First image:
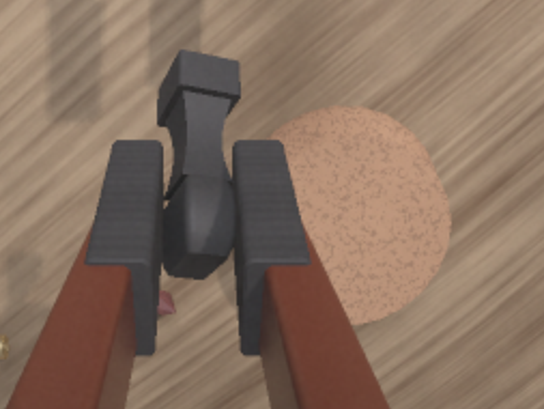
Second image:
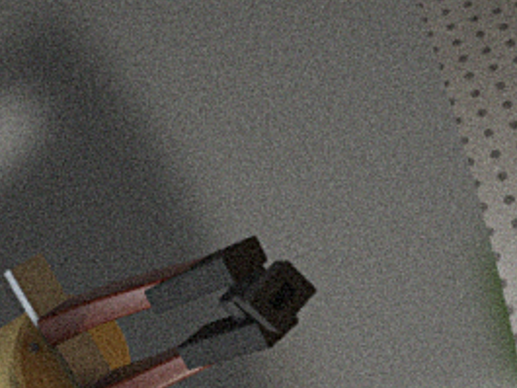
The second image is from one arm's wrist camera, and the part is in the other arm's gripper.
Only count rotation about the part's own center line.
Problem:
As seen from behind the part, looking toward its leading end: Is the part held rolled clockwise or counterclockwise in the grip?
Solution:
Clockwise
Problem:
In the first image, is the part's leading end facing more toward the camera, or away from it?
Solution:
Away
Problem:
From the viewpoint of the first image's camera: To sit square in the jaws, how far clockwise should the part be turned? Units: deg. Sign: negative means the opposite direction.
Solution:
-19
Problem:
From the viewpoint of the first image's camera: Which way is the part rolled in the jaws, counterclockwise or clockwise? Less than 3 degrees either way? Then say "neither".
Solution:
Clockwise
